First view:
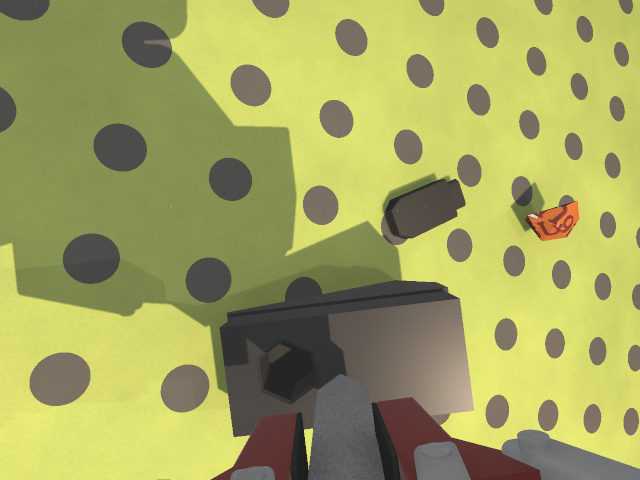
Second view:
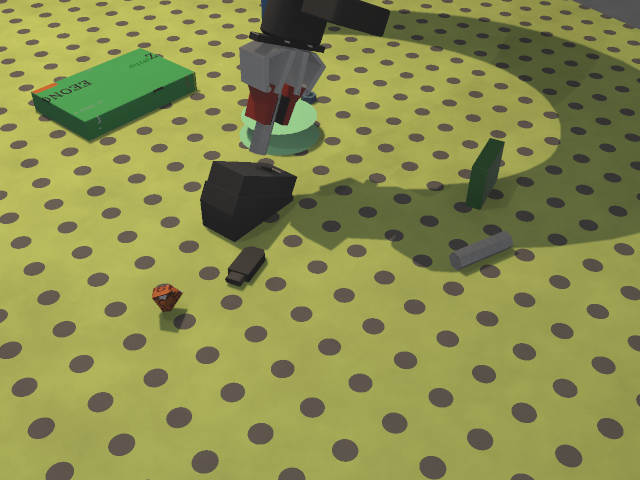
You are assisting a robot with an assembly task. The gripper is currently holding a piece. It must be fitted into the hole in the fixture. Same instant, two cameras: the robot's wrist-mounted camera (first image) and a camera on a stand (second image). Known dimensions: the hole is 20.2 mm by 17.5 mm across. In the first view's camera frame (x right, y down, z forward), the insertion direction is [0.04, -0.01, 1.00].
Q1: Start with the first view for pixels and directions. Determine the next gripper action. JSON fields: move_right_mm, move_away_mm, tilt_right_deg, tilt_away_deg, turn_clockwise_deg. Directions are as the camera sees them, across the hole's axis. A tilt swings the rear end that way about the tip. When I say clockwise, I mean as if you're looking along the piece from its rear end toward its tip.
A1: {"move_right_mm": -19.6, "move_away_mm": -1.2, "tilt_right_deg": -1, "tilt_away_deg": -2, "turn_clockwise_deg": 0}
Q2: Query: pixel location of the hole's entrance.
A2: (286, 371)
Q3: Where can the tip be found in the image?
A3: (343, 401)
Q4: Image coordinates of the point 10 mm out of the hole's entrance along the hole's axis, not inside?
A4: (282, 382)
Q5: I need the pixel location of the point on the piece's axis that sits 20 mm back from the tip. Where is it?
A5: (345, 435)
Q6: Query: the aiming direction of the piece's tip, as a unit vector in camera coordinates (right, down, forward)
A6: [0.04, -0.05, 1.00]
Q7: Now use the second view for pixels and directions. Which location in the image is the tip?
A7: (257, 152)
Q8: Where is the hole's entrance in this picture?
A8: (270, 169)
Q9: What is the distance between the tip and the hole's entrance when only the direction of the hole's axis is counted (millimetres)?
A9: 14 mm
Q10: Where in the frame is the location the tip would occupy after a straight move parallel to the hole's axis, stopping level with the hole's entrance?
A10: (253, 166)
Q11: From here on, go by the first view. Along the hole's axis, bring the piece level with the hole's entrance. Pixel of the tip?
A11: (343, 385)
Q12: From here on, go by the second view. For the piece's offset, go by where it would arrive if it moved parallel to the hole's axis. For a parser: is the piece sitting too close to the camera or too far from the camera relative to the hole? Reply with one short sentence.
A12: It is too close to the camera.
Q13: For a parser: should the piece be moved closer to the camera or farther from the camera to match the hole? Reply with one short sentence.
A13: It should be moved farther from the camera.
